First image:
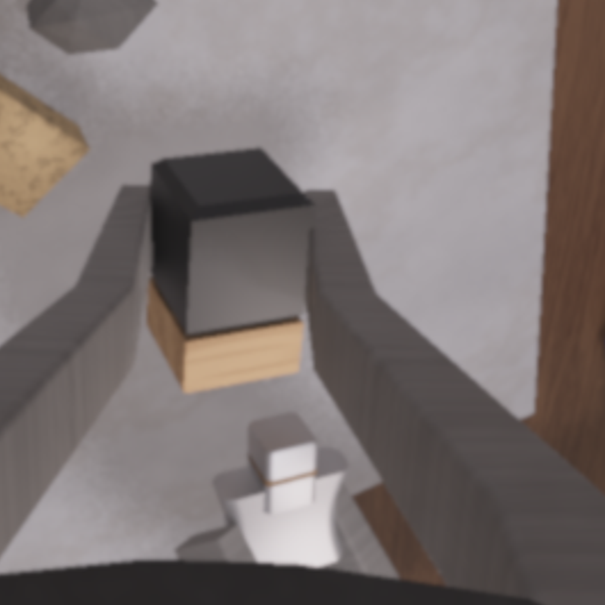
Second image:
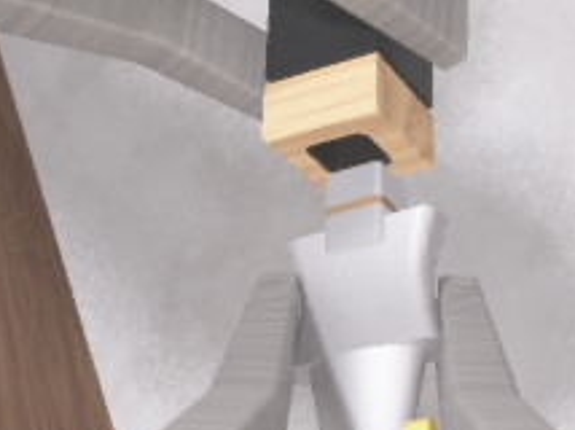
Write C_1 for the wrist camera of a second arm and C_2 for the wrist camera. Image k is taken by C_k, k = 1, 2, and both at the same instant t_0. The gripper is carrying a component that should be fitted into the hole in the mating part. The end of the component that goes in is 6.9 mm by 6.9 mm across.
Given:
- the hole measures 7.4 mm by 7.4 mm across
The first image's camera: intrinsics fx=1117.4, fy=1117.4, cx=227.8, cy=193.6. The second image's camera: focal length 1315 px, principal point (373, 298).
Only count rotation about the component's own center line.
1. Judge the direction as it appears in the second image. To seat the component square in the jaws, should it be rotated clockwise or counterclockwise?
Clockwise
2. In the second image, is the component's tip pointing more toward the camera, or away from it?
Away
